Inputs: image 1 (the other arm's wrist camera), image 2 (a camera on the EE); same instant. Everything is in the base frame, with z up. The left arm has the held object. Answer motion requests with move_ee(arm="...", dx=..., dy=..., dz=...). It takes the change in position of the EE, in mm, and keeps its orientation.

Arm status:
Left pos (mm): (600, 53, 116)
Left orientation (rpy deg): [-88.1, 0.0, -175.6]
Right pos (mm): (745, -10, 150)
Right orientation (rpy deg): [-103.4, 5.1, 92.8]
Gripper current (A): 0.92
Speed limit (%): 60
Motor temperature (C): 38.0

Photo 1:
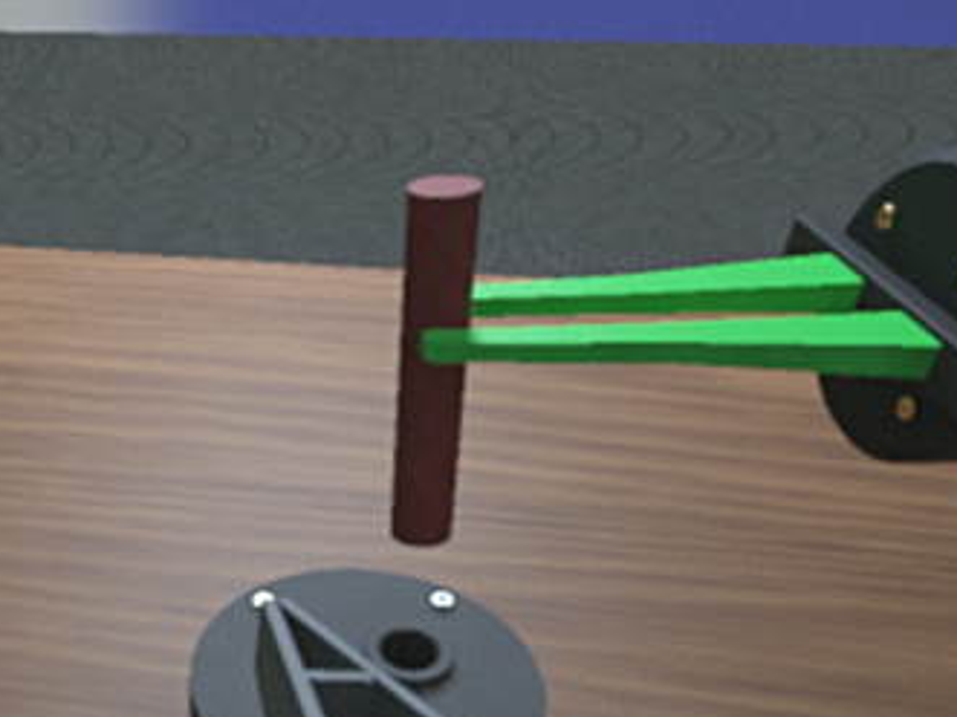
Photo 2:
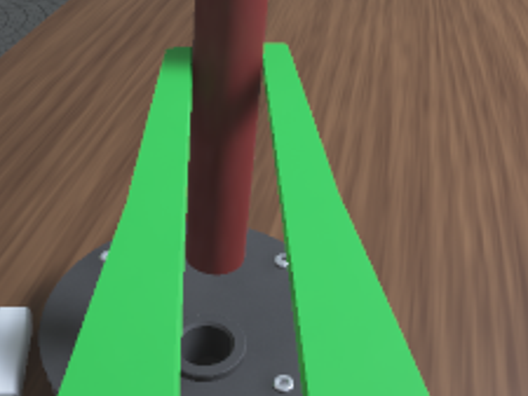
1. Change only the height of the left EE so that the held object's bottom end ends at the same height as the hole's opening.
move_ee(arm="left", dx=0, dy=0, dz=-36)
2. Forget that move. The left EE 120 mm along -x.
move_ee(arm="left", dx=-120, dy=0, dz=0)
